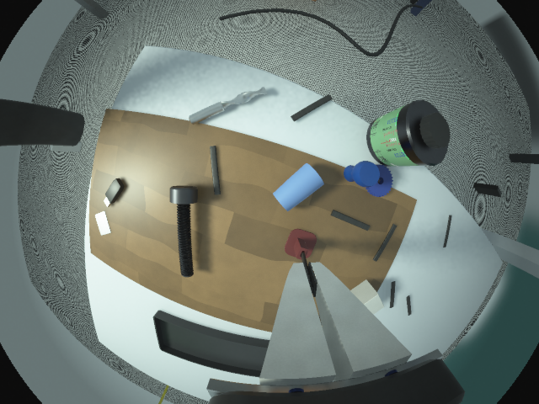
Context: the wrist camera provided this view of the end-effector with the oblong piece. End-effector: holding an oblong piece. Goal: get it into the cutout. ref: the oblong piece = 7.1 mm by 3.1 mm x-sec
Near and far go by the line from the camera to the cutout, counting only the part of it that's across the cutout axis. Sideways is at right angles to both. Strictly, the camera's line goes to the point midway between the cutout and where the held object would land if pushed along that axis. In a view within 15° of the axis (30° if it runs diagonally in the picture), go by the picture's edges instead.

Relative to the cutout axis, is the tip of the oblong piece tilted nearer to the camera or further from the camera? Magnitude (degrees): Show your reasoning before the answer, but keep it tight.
If it were straight, the oblong piece would be seen about 27° from end-on
It's seen about 30° from end-on
Its back end leans 30 - 27 = 3° further from the camera, so its tip points nearer to the camera
=> nearer, 3 deg
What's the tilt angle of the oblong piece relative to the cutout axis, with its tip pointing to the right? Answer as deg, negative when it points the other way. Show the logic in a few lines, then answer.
Tip at (303, 255)
50 mm back along its center line: (310, 288)
If it were straight, that would be at (313, 284)
The difference has a component of 3.9 px to the left
At about 1.39 px/mm, that's 3.9 / 1.39 = 2.8 mm
Its back end leans asin(2.8 / 50) = 3° that way, so its tip points to the right
=> 3
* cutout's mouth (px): (302, 254)
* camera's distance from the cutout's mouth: 18.6 cm
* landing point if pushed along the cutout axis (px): (302, 254)
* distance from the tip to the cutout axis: 0.1 mm
